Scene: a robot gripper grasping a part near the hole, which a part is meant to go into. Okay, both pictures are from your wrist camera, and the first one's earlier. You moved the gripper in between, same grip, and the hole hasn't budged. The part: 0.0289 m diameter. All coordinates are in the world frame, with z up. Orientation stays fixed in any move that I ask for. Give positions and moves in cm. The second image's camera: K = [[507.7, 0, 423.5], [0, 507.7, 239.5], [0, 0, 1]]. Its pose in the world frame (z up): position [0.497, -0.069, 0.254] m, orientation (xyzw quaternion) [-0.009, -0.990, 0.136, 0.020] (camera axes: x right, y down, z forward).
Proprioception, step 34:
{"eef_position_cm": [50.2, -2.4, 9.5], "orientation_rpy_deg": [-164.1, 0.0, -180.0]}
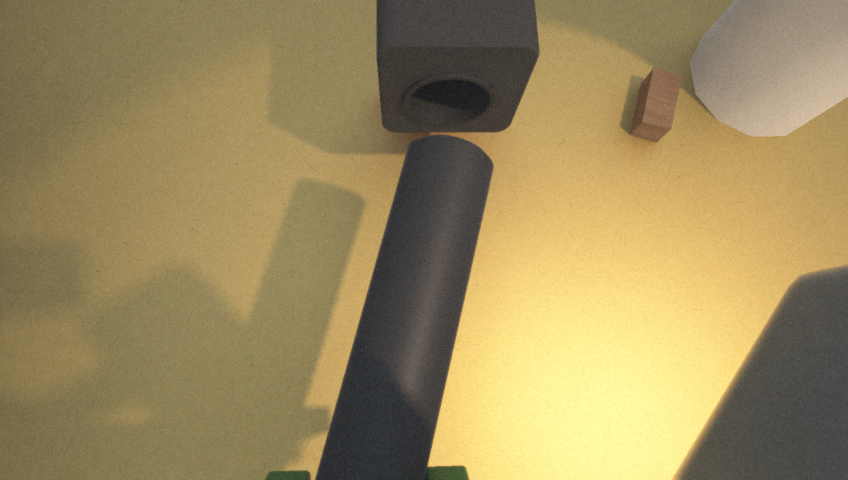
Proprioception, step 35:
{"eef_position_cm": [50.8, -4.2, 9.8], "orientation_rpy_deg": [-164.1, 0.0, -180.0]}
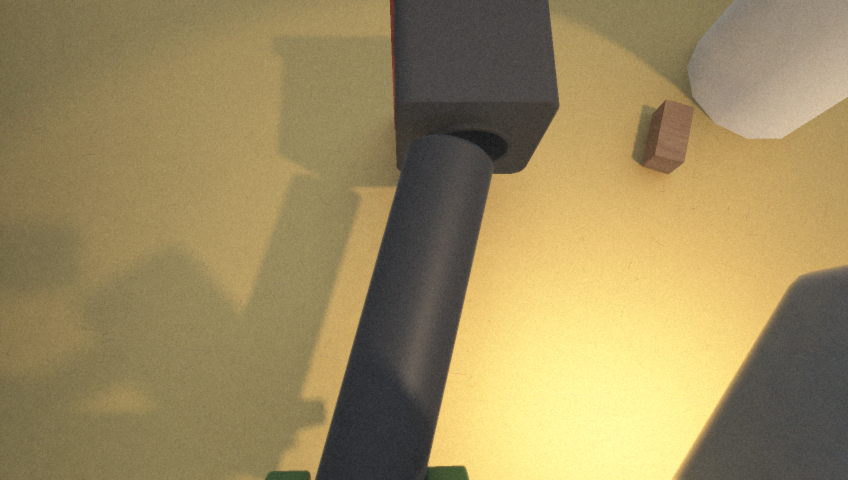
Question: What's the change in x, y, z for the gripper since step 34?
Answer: [0.6, -1.8, 0.3]

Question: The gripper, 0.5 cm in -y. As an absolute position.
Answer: [50.8, -4.7, 9.8]
